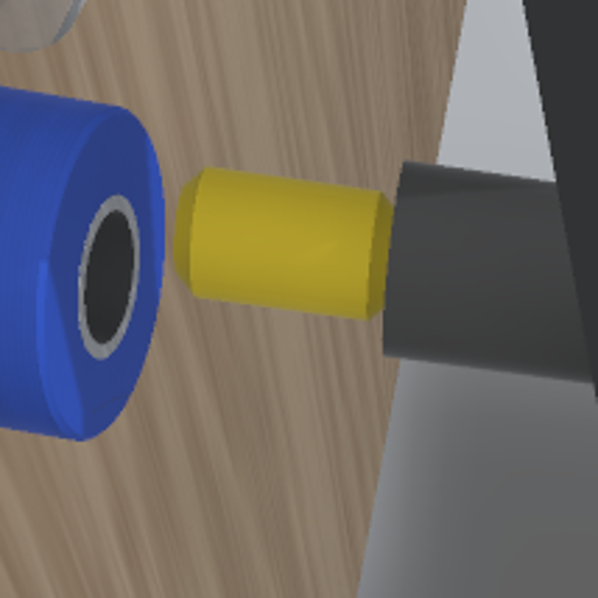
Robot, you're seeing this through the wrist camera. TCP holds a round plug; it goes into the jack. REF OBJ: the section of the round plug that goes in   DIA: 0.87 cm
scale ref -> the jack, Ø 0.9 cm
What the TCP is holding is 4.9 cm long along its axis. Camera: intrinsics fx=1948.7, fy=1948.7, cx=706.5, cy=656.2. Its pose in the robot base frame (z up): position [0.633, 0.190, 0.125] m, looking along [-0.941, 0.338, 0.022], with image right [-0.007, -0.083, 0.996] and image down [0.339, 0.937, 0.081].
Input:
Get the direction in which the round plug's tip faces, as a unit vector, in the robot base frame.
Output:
[0.08, -0.07, -0.99]
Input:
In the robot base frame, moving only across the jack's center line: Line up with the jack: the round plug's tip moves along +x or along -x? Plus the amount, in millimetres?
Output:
0.5 mm -x
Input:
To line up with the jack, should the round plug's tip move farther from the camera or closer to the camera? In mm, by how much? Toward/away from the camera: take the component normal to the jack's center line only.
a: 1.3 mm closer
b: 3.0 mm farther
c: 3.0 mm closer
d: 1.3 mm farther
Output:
d
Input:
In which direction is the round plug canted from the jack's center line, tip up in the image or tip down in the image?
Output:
Down
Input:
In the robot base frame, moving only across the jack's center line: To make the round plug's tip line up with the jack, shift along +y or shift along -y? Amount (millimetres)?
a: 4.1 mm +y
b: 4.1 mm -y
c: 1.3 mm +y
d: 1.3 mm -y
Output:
a
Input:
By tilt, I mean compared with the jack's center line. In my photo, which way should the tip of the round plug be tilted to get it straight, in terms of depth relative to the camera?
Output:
Away from the camera
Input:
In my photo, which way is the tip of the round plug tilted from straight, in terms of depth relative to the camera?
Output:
Toward the camera
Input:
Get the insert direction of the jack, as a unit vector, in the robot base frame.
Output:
[-0.08, -0.07, -0.99]
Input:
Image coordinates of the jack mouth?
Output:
[109, 277]
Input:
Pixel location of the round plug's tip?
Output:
[182, 229]
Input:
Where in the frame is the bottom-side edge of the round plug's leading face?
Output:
[178, 275]
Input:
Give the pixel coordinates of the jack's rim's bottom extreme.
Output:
[101, 344]
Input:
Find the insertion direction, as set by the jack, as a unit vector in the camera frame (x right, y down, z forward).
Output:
[-0.98, -0.18, 0.02]
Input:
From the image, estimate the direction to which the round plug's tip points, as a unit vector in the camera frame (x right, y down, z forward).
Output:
[-0.99, -0.12, -0.12]
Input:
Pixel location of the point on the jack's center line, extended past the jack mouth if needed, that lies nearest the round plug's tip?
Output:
[180, 290]
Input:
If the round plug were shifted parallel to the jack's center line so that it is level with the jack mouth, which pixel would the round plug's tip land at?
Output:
[110, 216]
